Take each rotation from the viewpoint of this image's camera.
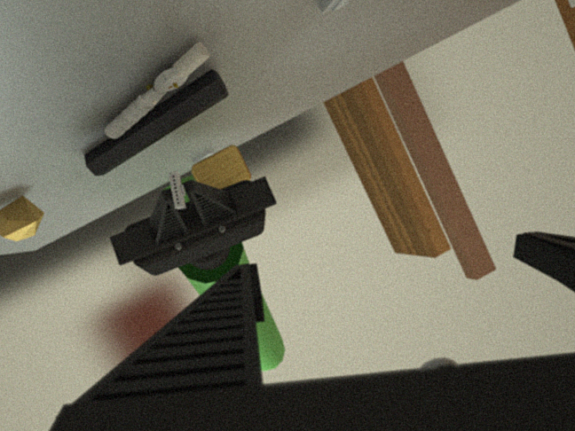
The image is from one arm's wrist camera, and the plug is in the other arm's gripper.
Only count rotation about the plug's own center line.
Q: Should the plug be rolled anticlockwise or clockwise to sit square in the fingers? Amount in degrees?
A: anticlockwise, 12°
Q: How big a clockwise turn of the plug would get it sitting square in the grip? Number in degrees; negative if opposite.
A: -12
